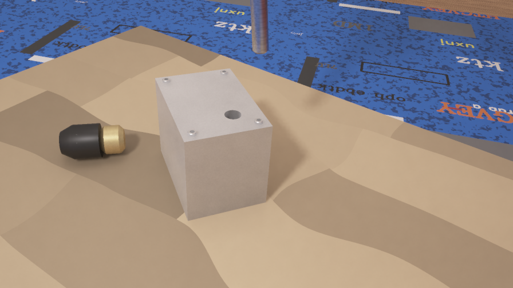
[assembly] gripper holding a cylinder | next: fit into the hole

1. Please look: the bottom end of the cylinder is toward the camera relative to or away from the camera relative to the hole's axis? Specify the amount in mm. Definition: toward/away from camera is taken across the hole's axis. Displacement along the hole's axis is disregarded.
away, 23 mm
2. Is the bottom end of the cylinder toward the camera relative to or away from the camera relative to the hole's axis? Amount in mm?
away, 23 mm
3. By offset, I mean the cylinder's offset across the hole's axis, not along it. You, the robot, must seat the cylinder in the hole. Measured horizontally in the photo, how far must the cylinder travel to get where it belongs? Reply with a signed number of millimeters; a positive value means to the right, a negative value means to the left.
-13 mm
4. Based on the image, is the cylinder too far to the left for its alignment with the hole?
No
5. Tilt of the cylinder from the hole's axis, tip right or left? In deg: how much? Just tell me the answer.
right, 5°
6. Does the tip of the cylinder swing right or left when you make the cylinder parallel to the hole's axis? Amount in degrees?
left, 5°
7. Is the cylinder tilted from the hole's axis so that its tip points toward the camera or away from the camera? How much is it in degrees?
0°
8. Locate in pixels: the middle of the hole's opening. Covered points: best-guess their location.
(232, 114)
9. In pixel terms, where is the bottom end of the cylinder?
(260, 51)
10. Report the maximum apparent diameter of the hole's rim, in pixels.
17 px
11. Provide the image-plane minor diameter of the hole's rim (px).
9 px
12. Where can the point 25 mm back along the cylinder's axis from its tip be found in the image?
(259, 5)
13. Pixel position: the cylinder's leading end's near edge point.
(260, 54)
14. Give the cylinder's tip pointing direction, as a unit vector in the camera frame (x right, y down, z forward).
[0.04, 0.81, 0.59]
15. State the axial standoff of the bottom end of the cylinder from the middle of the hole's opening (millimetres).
26 mm
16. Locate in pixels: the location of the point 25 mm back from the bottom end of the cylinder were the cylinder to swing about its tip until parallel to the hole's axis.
(263, 5)
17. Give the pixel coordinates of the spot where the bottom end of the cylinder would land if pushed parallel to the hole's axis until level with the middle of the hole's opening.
(257, 94)
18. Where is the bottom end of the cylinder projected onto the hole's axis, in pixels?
(234, 70)
